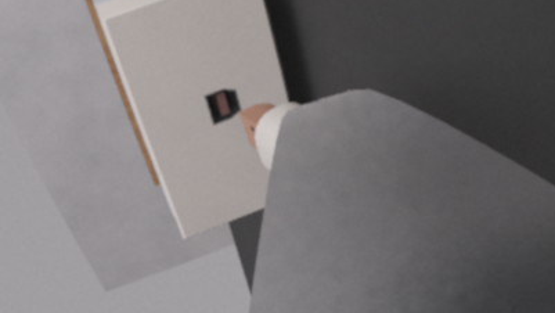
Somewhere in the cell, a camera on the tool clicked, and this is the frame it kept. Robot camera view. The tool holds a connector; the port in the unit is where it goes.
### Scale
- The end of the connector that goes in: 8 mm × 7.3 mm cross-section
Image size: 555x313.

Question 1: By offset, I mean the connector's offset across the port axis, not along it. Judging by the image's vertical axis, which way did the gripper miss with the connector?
Up

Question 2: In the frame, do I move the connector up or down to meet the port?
down

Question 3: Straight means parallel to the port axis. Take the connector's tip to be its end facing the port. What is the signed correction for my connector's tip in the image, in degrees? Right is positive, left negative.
7°

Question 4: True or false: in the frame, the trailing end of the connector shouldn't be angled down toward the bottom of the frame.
False
